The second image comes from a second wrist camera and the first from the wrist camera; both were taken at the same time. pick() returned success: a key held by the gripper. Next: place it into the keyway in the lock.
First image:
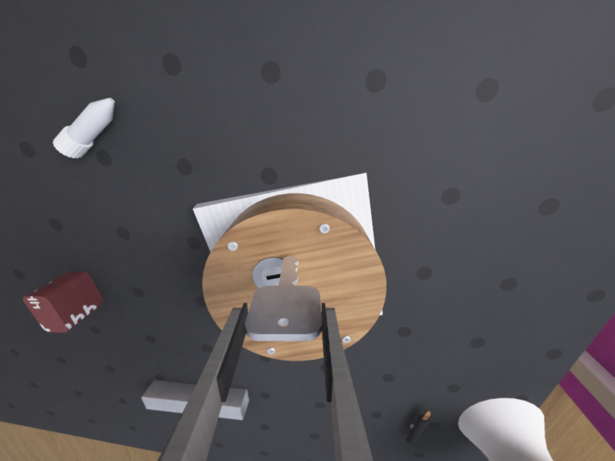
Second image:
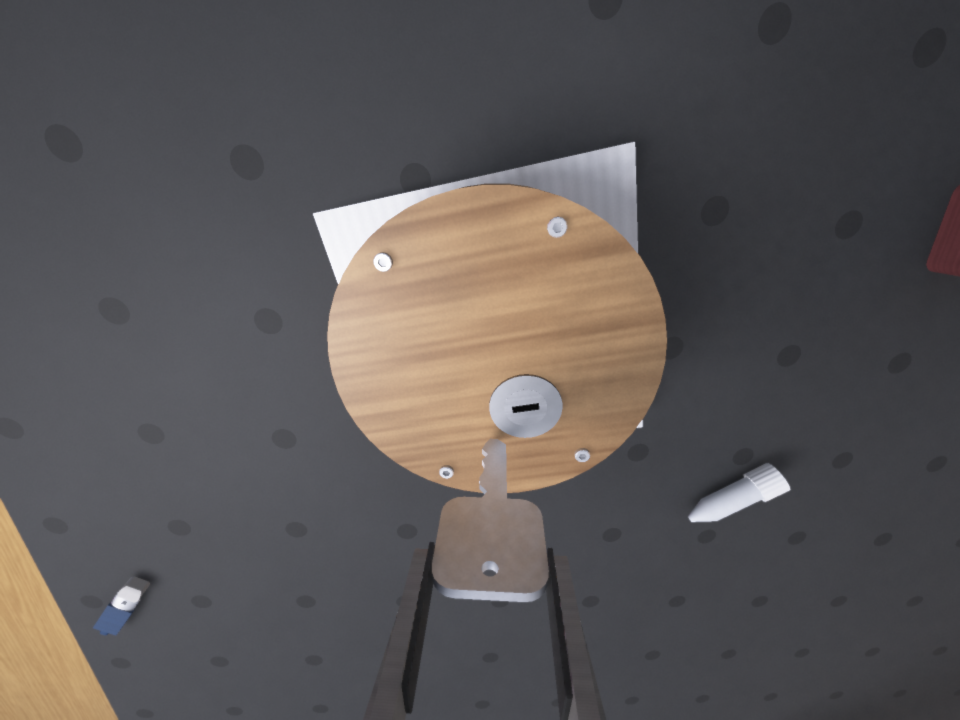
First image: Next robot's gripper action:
Roll the key 12 degrees counterclockwise, as seen from its tail end. Move the key 8 mm left and 15 mm away from the camera. Then guide it straight in.
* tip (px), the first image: [291, 257]
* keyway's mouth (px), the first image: [274, 276]
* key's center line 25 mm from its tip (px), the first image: [288, 283]
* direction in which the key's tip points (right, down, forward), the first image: [0.00, -0.39, 0.92]
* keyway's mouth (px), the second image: [525, 408]
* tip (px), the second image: [493, 441]
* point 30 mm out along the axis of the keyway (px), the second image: [531, 467]
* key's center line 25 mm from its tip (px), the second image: [492, 492]
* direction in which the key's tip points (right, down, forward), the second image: [0.05, -0.43, 0.90]
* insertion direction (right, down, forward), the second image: [0.05, -0.43, 0.90]
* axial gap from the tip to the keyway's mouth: 1 mm
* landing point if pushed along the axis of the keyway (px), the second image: [493, 439]
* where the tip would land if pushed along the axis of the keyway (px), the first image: [292, 256]
